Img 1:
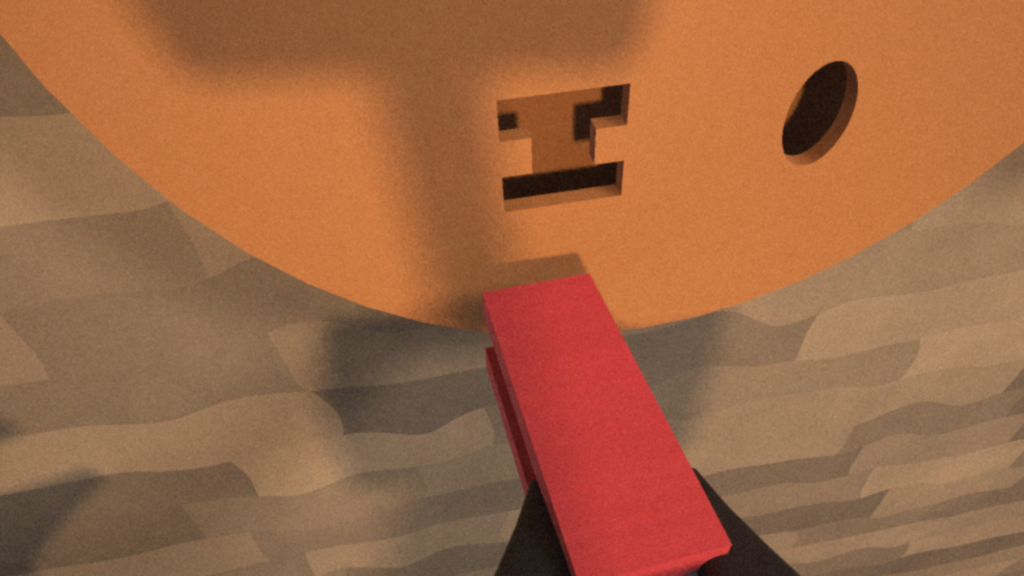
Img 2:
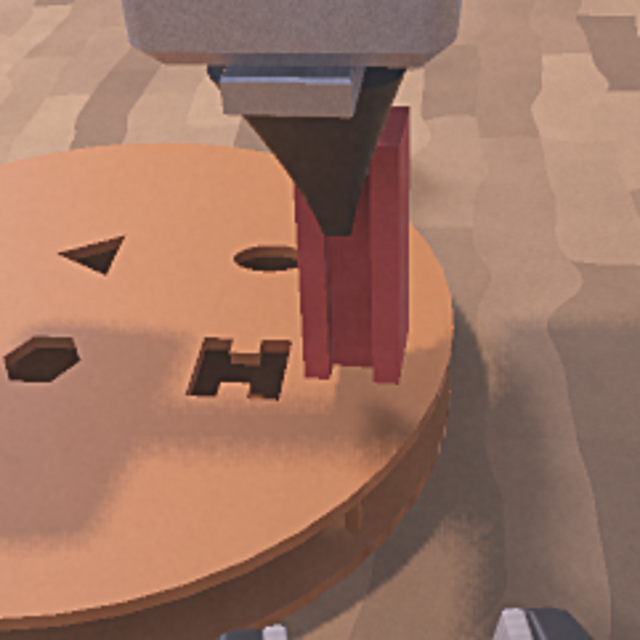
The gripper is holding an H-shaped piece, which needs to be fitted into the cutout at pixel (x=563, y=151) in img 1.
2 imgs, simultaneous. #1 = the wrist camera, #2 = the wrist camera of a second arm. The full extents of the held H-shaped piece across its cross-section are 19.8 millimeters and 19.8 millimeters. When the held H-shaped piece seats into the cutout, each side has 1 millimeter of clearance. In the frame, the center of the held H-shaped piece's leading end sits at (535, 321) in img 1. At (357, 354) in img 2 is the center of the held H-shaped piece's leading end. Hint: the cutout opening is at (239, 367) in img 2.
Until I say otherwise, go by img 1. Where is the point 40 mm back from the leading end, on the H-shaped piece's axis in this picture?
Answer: (612, 512)
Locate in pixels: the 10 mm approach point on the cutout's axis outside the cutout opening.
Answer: (577, 184)
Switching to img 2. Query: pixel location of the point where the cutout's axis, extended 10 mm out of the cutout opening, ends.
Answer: (235, 333)
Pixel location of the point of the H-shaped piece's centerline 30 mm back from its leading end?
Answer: (354, 231)
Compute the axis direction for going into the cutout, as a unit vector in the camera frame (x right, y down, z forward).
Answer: [0.10, 0.79, 0.61]
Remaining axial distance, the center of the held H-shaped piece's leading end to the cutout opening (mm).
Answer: 12 mm
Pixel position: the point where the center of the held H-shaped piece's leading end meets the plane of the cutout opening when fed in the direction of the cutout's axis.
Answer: (358, 395)
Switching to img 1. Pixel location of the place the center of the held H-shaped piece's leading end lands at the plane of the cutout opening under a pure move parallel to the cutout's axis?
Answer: (524, 280)
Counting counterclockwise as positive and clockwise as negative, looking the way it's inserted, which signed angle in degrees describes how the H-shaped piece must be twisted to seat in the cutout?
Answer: 3°
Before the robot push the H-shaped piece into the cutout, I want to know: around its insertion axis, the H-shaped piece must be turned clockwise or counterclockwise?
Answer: Counterclockwise
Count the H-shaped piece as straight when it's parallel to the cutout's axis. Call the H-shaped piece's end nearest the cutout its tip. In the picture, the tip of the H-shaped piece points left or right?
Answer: left
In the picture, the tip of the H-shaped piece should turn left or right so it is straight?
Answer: right
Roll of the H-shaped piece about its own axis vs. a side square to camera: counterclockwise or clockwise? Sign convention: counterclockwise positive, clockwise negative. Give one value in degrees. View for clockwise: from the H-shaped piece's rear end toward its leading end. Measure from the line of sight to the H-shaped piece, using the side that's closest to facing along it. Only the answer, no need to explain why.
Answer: -16
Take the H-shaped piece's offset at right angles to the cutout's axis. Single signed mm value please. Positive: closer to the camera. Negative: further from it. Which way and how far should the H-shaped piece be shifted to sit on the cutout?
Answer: 26
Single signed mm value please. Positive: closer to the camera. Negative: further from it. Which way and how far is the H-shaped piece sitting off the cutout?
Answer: -26
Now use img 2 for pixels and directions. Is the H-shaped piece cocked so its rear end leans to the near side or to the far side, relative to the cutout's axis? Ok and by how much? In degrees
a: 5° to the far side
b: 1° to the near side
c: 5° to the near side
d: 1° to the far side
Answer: a
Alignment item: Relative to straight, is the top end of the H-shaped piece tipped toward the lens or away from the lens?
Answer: The top end is tipped 5° away from the lens.
